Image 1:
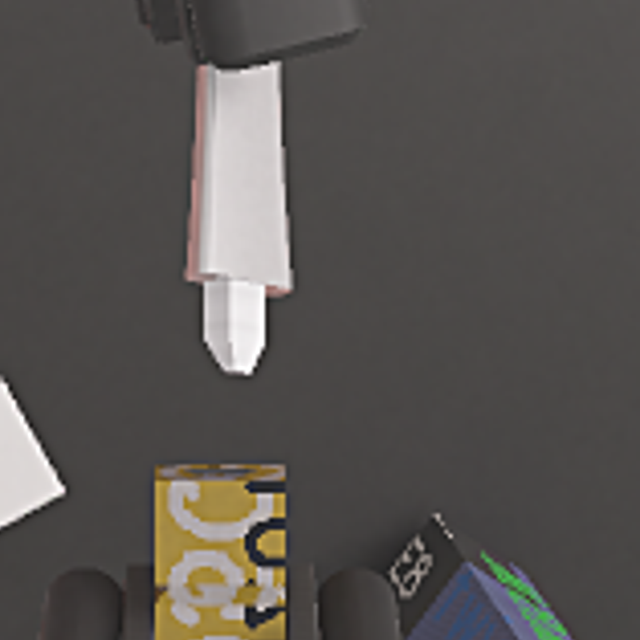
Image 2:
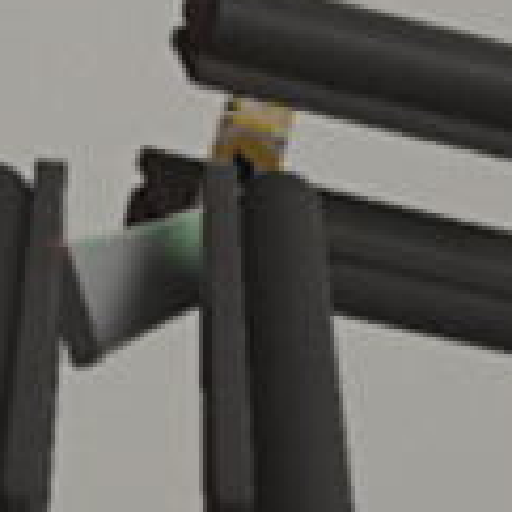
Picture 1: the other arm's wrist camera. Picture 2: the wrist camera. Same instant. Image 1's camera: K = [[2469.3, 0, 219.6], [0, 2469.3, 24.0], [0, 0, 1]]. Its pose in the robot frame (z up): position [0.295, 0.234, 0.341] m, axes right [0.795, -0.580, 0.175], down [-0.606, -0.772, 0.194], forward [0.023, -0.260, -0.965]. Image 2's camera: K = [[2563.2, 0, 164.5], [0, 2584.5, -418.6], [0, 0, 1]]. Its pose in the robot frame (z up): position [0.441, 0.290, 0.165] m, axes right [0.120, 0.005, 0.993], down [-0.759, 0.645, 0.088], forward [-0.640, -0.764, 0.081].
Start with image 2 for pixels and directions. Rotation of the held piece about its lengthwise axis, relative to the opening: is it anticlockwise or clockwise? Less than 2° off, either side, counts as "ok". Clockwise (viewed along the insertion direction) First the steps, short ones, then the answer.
Across its tip, its midline runs from (309, 203) to (317, 227)
Matched to the opening, that would run from (317, 203) to (310, 227)
So it's rolled about 38° anticlockwise
=> anticlockwise

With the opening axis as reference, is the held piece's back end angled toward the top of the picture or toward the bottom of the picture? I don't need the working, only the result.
up
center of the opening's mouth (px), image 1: (220, 471)
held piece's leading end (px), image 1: (239, 372)
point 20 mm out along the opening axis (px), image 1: (220, 166)
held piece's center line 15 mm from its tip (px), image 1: (238, 145)
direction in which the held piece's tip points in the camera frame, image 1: [0.00, 0.94, -0.35]
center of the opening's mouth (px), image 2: (239, 181)
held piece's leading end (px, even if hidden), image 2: (313, 215)
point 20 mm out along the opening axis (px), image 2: (217, 256)
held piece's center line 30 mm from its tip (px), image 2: (126, 284)
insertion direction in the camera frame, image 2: [0.10, -0.02, 0.99]
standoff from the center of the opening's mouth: 7.4 mm
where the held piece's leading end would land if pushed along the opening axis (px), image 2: (318, 189)
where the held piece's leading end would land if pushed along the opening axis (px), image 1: (239, 490)
